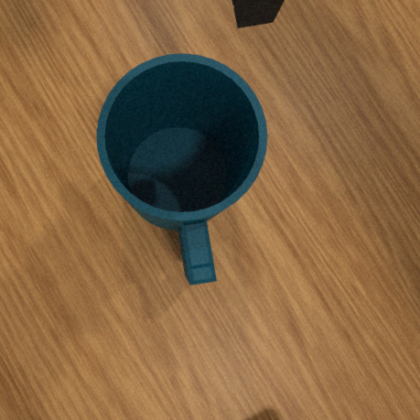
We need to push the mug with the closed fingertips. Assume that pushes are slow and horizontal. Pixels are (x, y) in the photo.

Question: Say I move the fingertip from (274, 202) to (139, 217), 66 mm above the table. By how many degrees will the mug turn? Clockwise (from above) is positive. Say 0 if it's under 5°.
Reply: 39
